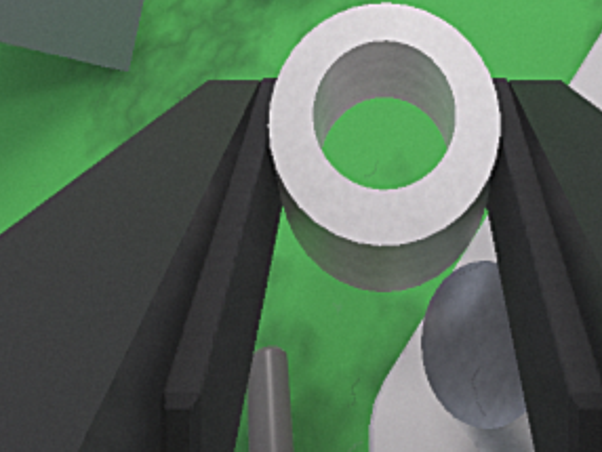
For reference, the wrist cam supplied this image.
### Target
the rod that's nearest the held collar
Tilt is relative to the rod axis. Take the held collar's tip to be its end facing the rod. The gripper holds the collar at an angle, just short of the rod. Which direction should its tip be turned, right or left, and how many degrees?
Right, 18 degrees

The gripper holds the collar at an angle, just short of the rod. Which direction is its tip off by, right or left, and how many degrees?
Left, 18 degrees

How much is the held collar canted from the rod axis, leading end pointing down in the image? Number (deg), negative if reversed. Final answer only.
-4

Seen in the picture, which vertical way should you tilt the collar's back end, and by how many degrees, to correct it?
Up, 4°

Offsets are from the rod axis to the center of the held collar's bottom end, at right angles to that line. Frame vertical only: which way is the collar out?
Toward the top

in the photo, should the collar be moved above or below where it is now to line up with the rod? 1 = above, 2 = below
2
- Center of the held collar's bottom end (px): (384, 164)
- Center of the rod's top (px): (484, 338)
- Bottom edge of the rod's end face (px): (492, 428)
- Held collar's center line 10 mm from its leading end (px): (384, 116)
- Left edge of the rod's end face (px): (421, 346)
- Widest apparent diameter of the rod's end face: 168 px
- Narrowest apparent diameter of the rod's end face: 129 px
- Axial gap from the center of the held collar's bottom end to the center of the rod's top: 10.7 mm
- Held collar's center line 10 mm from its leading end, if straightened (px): (350, 111)
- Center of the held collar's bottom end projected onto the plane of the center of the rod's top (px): (415, 213)
